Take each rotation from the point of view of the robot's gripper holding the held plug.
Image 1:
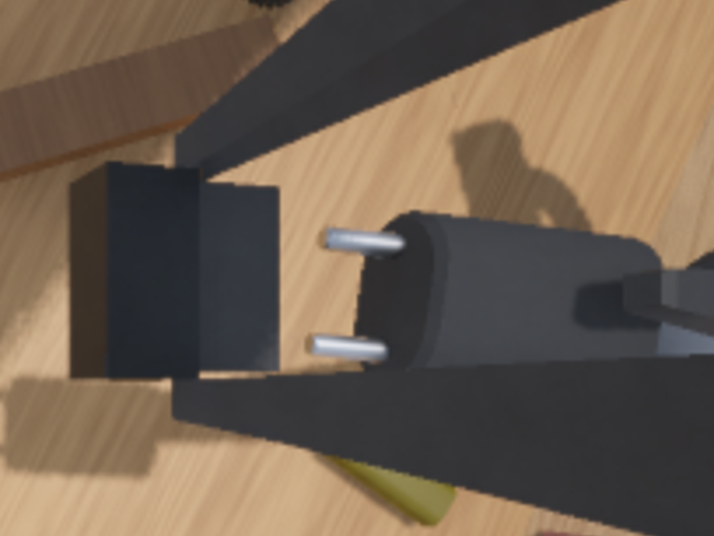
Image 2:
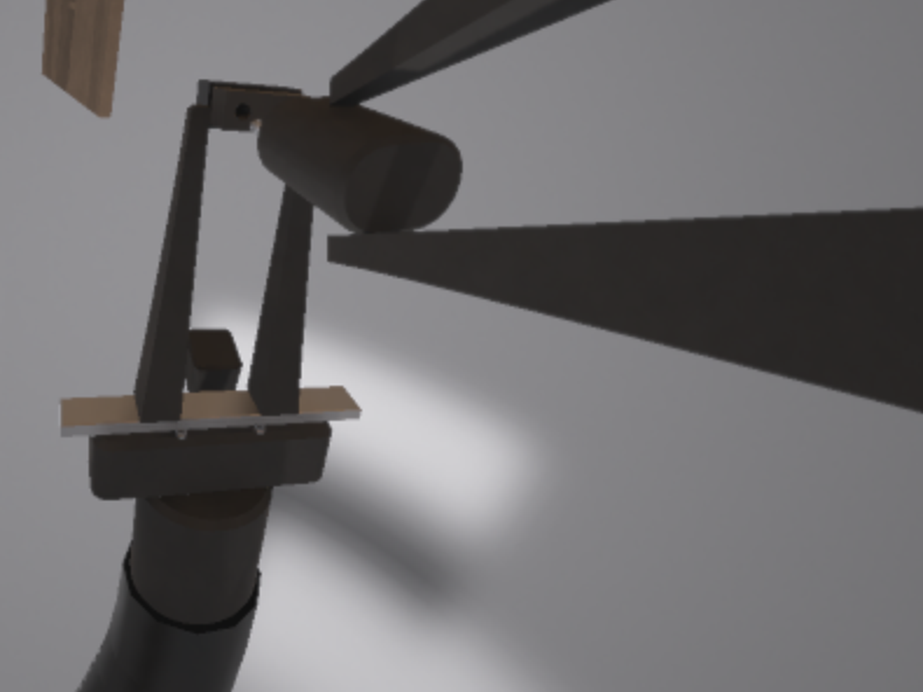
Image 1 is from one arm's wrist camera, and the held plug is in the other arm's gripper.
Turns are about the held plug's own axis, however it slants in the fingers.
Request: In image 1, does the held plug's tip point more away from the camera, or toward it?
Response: Toward
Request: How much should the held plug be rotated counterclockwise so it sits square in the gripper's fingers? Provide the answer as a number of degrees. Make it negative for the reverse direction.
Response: -8
